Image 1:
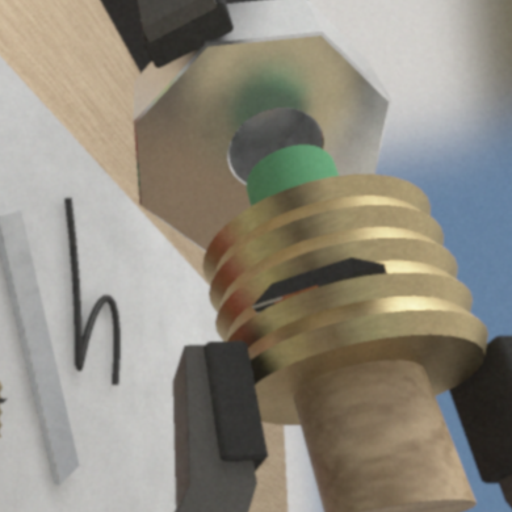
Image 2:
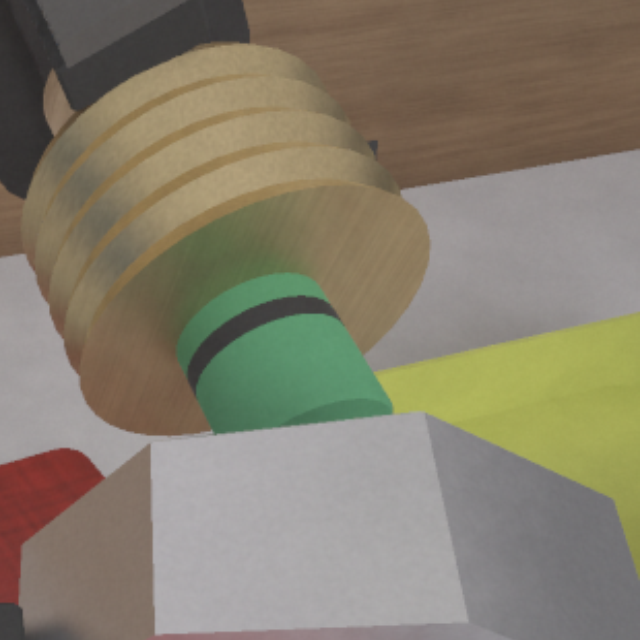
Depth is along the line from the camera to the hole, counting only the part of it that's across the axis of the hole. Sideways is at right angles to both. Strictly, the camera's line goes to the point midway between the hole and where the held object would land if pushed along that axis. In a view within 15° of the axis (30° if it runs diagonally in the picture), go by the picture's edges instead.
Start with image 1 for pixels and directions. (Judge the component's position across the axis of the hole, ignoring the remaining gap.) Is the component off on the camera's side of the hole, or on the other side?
the camera's side
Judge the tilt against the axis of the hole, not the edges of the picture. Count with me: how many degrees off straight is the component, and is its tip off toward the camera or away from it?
19 degrees, toward the camera.
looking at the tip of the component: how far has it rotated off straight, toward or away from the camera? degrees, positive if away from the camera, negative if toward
-19°
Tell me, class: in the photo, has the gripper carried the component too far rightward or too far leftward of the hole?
It has carried it too far rightward.
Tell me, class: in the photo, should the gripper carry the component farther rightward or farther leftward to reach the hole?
It should carry it farther leftward.
